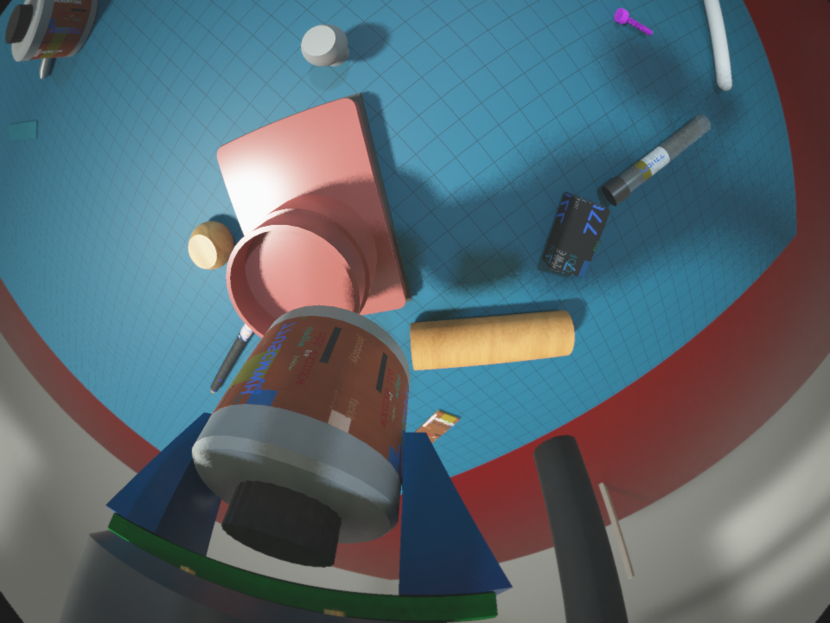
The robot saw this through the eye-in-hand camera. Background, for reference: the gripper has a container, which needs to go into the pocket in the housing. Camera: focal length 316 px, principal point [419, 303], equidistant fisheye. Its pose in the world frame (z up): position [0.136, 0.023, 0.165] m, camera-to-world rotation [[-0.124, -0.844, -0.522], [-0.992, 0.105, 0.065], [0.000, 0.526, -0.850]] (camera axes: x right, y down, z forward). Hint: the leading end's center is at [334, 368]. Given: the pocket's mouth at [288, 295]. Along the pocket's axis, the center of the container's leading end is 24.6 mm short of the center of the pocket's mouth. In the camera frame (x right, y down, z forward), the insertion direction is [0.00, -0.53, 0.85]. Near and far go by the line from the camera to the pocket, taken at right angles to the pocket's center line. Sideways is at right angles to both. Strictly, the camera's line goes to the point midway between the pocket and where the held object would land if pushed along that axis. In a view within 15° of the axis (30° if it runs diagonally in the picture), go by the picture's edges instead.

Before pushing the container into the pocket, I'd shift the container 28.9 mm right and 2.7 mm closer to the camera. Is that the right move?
No. That move goes the wrong way. Tilt the container's back end 3° right, pivoting on its leading end. Shift the container 28.9 mm left and 2.7 mm closer to the camera. Then push it straight in.

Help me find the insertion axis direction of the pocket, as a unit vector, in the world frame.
[0.00, 0.00, -1.00]

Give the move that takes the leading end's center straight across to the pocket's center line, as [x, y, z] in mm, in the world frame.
[20.0, 21.0, 0.0]

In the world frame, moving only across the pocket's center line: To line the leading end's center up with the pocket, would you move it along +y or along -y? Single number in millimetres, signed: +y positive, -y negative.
21.0

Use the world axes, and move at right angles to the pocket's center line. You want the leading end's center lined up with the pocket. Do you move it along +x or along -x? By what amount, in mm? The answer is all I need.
+x, 20.0 mm

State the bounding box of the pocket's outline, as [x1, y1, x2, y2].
[230, 230, 354, 348]

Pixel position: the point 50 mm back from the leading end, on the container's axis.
[294, 487]

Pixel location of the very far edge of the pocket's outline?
[271, 340]

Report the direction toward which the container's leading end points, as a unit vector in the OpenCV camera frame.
[0.03, -0.49, 0.87]

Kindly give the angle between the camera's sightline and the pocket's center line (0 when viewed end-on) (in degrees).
38°

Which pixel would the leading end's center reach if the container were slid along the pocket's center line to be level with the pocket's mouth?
[346, 329]

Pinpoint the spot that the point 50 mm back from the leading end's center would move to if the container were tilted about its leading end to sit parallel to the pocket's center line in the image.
[301, 491]
